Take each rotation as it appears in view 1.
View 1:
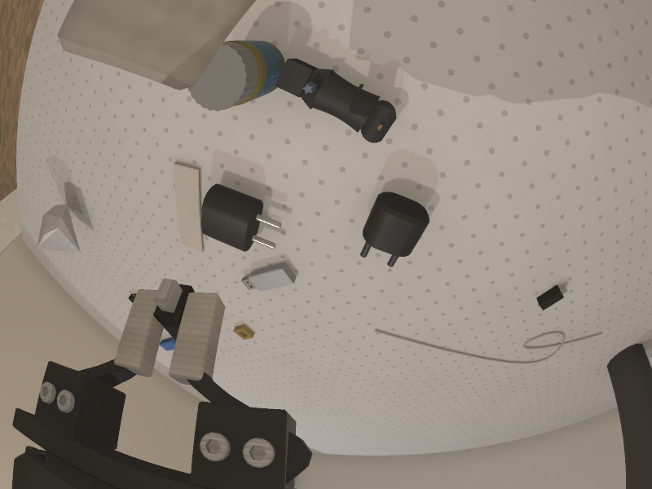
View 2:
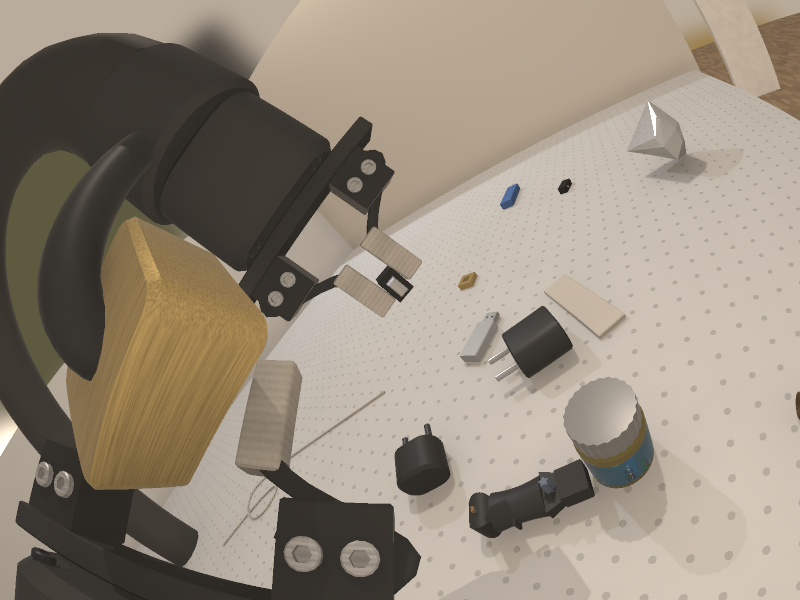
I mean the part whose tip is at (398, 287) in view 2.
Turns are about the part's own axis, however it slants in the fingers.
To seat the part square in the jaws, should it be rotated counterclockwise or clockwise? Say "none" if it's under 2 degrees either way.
Counterclockwise
